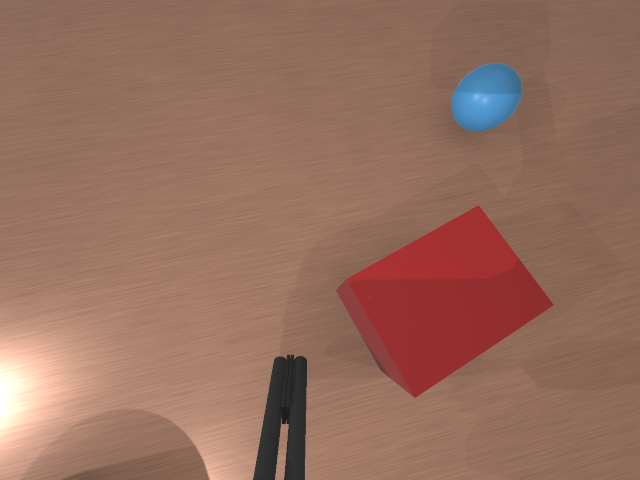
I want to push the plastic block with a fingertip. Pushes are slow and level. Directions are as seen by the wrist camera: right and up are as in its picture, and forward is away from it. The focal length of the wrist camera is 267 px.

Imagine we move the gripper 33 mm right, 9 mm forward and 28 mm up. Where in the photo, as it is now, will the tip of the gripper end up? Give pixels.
[361, 296]

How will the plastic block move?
It slides, and turns clockwise by about 10° (seen from above).

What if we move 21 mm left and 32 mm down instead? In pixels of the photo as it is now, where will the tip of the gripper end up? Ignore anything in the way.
[245, 434]
